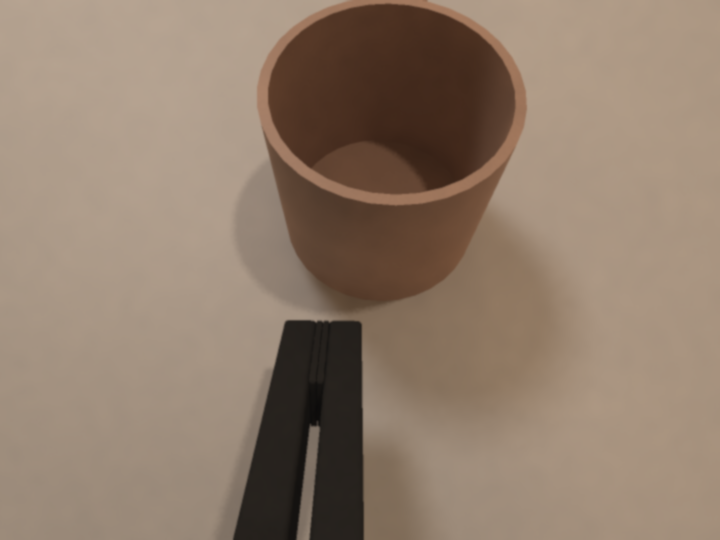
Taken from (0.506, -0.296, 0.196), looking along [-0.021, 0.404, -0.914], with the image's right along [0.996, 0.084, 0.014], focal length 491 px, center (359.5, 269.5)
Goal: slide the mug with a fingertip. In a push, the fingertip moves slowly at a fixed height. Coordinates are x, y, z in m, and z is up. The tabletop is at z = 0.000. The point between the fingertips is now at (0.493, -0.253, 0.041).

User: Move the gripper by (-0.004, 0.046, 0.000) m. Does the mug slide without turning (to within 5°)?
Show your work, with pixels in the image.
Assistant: The push goes from (323, 341) to (326, 217).
In the image, it goes mostly up.
The center of mass is at (385, 162). Projected to the push's height, it's at (387, 148).
The push's line passes left of the center of mass.
Pushing up, left of the center of mass, turns it clockwise.
Answer: No

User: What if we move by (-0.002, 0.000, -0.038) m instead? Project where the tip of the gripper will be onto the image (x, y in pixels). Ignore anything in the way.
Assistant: (323, 366)
